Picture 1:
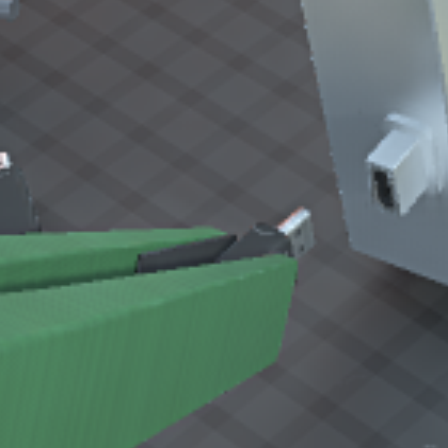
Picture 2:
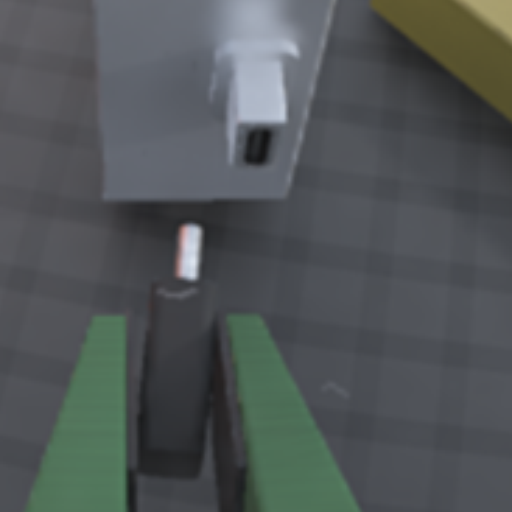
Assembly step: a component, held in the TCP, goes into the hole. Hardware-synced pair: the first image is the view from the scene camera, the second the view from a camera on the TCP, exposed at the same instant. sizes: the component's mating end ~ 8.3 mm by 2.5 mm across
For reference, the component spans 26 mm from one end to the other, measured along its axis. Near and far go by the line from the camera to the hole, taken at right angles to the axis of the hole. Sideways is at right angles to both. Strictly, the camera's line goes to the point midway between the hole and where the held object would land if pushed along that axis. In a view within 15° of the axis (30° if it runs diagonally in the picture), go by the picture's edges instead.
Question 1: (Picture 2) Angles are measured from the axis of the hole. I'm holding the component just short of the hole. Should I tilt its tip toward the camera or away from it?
Toward the camera.

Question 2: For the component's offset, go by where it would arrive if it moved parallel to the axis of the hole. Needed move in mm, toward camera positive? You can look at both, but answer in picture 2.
2 mm

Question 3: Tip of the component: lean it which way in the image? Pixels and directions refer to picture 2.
Left

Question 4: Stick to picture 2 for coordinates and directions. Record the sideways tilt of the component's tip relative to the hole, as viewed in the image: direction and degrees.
Right, 6°

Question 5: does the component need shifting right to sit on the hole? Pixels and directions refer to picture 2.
yes
